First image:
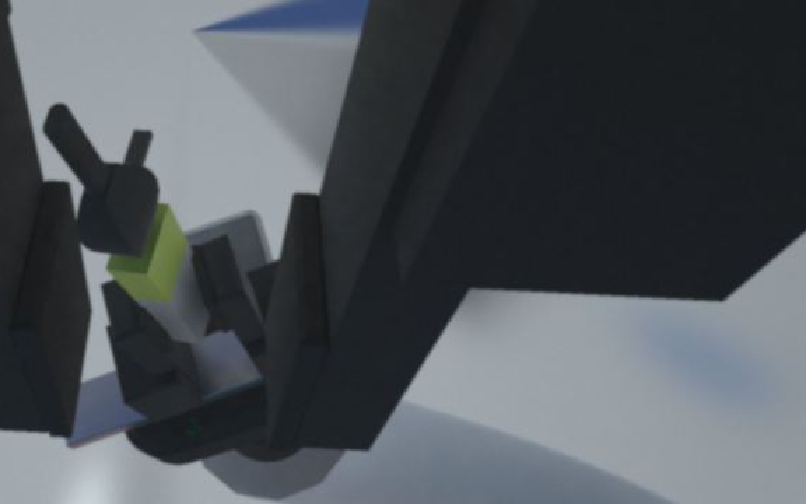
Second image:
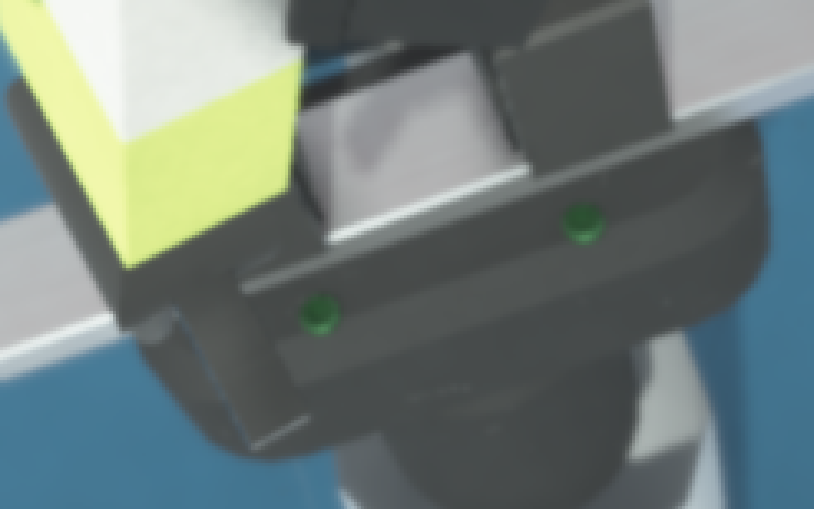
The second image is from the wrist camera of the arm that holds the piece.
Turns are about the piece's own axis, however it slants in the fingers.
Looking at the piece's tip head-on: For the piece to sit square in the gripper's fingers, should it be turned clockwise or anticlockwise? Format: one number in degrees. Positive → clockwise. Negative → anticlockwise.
-31
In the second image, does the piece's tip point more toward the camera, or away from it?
Away
